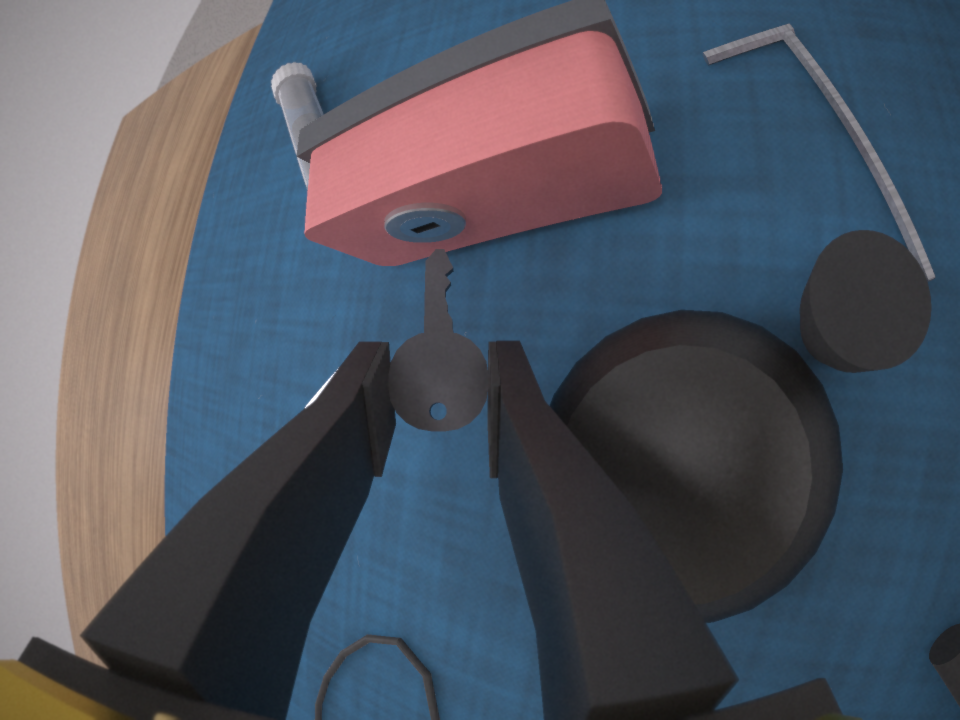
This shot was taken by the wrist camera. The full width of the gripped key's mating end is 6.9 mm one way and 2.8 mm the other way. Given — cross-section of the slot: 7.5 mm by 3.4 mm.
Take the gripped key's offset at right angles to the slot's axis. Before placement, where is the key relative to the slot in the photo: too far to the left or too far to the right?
It's too far to the right.

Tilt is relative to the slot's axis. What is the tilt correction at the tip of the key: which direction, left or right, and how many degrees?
Left, 3.1°

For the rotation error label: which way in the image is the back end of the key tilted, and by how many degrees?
Left, 3.1°

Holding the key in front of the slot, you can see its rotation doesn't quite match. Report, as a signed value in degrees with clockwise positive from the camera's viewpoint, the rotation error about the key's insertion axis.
+29.9 degrees

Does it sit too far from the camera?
No.
